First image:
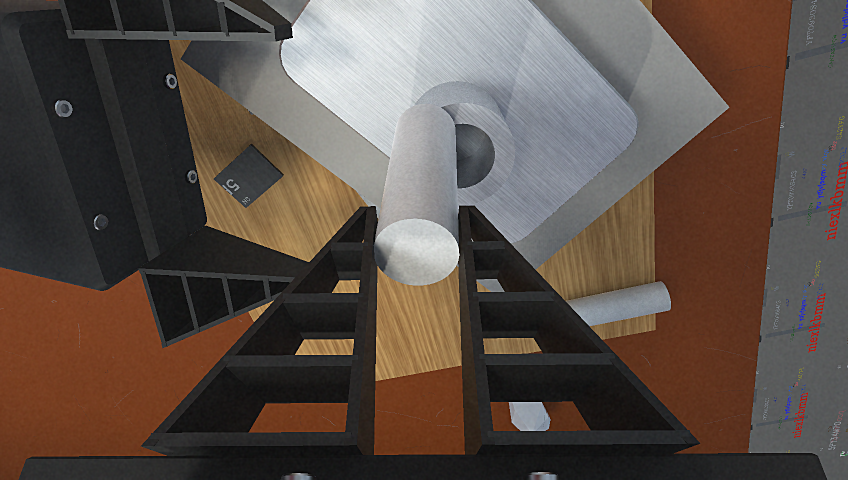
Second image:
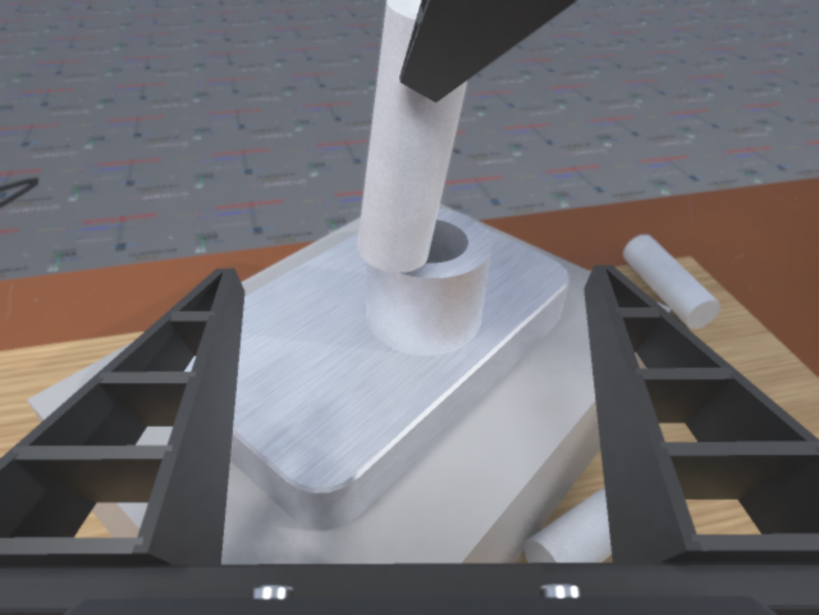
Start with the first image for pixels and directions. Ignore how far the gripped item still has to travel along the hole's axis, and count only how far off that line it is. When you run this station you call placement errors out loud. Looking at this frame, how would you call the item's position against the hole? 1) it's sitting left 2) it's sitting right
1
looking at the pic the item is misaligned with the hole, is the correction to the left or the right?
to the right
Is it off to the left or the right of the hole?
left
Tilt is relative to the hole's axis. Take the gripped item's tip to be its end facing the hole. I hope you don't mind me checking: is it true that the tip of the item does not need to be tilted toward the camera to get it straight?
Yes
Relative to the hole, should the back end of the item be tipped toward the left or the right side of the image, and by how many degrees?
Toward the right side, 4 degrees
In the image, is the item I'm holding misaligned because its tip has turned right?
Yes
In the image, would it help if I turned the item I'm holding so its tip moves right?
No
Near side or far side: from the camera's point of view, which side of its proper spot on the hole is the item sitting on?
Near side
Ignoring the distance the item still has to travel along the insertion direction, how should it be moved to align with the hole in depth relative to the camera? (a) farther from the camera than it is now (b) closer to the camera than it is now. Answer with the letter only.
a
